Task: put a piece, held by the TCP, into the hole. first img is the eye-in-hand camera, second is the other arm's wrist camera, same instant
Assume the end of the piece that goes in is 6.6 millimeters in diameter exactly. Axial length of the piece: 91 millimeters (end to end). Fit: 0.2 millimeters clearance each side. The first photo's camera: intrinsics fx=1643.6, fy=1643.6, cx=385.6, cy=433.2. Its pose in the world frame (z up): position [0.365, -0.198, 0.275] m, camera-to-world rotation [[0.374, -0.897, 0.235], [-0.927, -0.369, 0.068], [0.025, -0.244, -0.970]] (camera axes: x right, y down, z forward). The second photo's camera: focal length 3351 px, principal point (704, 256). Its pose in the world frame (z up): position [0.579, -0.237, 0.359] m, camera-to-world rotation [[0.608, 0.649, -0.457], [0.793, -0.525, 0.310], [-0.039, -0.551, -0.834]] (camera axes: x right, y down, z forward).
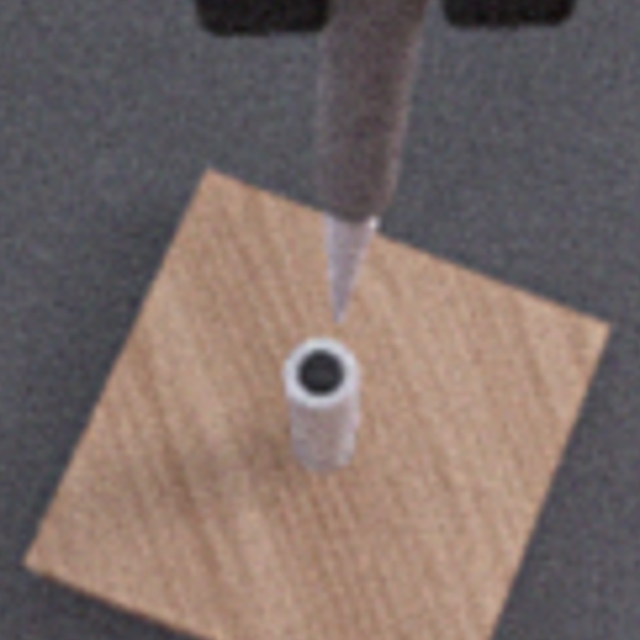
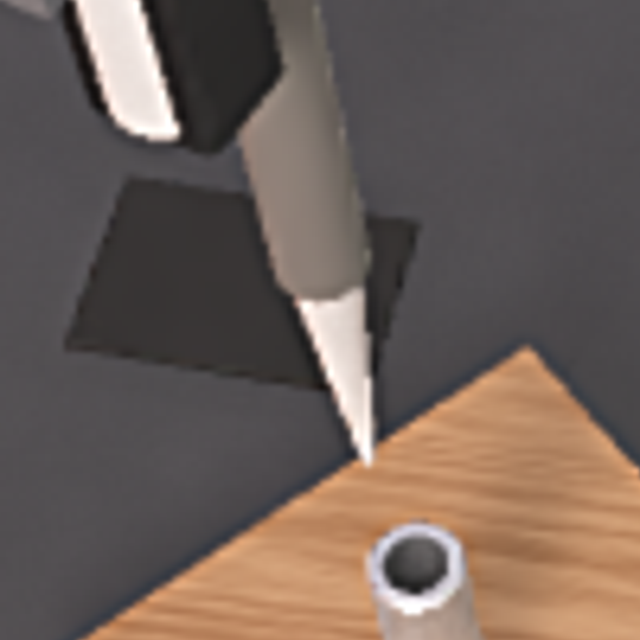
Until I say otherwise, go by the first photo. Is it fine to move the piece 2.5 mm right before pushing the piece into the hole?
Not yet. That move goes the wrong way. Swing the piece's back end 3° left and 3° to the near side, pivoting on its lower end. Shift the piece 2.5 mm left. Then slide it straight in.
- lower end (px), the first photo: (338, 318)
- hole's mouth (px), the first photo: (320, 373)
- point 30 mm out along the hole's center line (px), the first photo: (317, 304)
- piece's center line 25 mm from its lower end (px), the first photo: (347, 238)
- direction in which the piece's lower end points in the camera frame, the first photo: [-0.07, 0.29, 0.95]
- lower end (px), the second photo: (368, 456)
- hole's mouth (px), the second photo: (415, 564)
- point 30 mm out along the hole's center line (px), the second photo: (381, 416)
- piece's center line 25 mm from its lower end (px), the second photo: (339, 333)
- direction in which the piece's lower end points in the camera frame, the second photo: [0.02, 0.50, 0.87]
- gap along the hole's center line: 25.7 mm
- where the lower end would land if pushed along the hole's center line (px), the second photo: (399, 581)
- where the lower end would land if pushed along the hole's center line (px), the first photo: (338, 375)
